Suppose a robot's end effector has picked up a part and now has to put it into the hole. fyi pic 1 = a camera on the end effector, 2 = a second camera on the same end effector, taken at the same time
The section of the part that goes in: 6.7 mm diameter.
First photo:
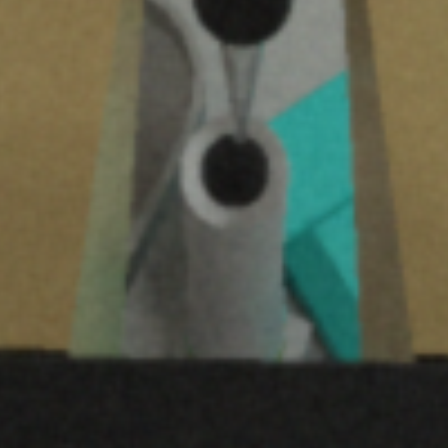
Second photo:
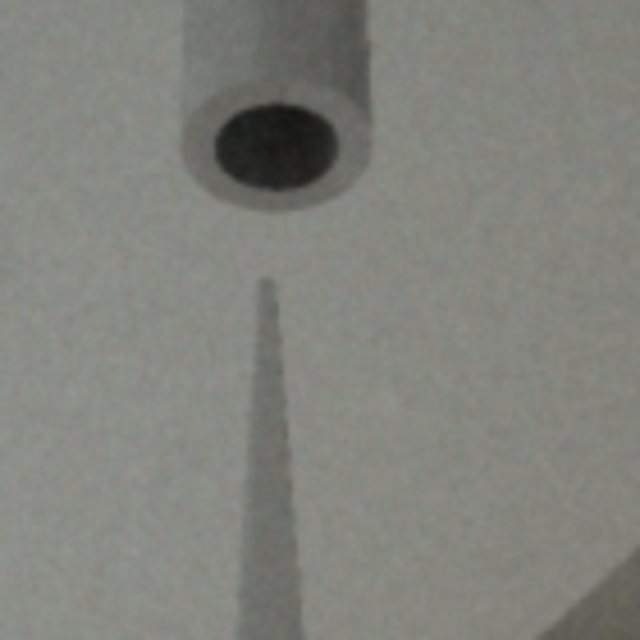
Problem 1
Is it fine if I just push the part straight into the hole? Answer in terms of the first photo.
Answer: Yes. It's lined up and straight, so slide it straight in.
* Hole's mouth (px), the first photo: (234, 170)
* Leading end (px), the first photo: (240, 138)
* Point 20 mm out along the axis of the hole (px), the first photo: (234, 121)
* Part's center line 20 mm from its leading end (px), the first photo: (241, 84)
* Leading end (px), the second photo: (267, 283)
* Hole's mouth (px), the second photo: (276, 148)
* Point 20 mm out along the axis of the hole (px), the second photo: (279, 369)
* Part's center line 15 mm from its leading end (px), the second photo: (268, 458)
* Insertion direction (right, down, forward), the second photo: [-0.01, -0.93, 0.37]
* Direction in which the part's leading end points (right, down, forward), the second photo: [-0.01, -0.93, 0.37]
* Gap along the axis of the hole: 12.2 mm
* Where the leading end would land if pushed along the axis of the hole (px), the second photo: (266, 153)
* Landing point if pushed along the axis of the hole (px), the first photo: (240, 166)
